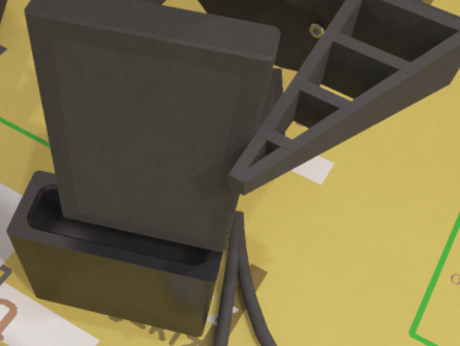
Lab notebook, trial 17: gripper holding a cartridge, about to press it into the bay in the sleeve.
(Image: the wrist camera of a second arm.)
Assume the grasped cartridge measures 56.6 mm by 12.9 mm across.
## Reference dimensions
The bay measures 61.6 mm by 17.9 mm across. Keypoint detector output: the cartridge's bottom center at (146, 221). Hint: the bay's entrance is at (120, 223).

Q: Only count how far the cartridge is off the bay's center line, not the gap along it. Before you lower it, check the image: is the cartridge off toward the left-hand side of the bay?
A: No
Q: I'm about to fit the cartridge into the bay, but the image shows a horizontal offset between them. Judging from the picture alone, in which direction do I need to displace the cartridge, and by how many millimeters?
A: Left, 9 mm.
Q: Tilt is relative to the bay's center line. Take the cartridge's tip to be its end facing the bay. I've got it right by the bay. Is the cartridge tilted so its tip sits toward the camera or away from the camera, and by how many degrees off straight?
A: Tip toward the camera, 4°
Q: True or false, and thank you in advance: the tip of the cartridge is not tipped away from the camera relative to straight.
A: True
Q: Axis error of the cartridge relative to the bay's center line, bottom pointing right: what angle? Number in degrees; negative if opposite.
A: -2
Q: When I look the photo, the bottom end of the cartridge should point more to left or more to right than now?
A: right
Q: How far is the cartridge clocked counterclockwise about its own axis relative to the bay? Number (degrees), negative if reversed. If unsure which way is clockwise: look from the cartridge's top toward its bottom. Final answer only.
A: 1
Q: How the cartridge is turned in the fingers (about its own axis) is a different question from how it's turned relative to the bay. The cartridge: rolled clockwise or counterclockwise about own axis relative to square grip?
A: counterclockwise
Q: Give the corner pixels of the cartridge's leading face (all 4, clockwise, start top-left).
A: (74, 192), (228, 225), (223, 252), (63, 216)
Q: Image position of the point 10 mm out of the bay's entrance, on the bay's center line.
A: (119, 205)
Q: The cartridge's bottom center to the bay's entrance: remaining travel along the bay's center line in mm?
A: 1 mm
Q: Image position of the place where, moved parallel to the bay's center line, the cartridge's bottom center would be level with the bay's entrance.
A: (146, 222)
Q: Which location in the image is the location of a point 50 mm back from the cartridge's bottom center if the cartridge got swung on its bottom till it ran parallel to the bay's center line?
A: (145, 104)
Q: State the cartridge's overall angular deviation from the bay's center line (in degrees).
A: 4°
